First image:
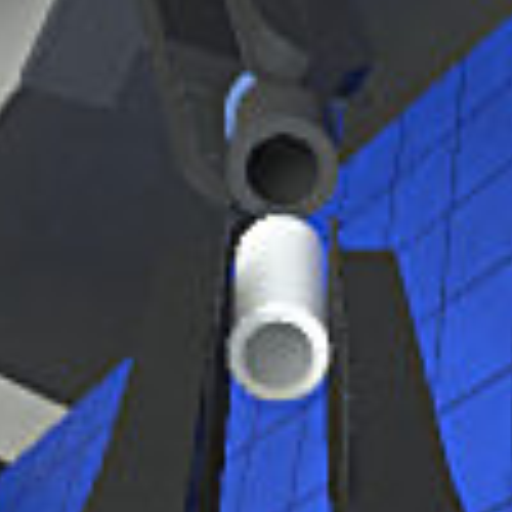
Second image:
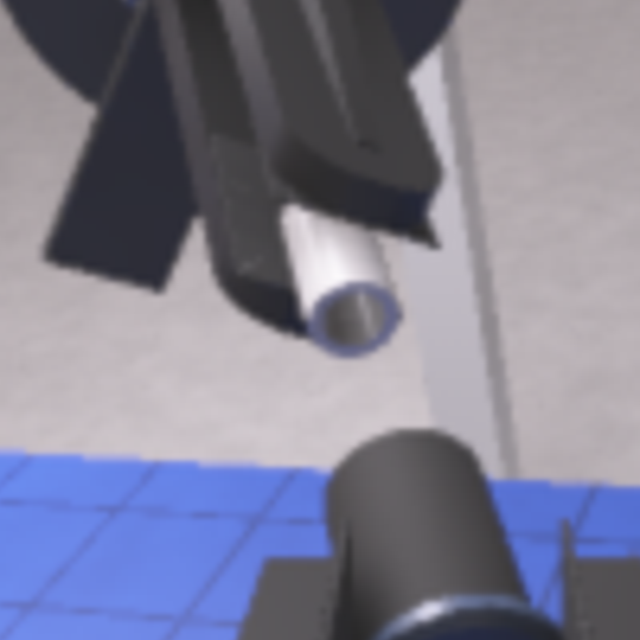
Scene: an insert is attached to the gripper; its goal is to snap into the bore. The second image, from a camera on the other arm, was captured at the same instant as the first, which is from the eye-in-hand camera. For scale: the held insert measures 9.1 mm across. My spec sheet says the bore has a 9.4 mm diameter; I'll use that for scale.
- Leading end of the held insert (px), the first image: (280, 258)
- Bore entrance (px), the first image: (282, 170)
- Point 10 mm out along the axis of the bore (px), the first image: (282, 198)
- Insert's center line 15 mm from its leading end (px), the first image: (279, 323)
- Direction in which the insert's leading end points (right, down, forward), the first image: [-0.01, -0.16, 0.99]
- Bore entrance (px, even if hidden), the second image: (404, 496)
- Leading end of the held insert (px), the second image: (353, 320)
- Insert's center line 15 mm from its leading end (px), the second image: (332, 245)
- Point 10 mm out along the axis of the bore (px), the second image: (384, 426)
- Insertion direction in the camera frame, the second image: [0.24, 0.47, -0.85]
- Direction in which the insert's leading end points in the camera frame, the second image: [0.24, 0.47, -0.85]
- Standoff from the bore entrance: 0.0277 m
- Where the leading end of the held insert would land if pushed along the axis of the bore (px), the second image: (404, 496)
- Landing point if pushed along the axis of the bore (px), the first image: (282, 170)
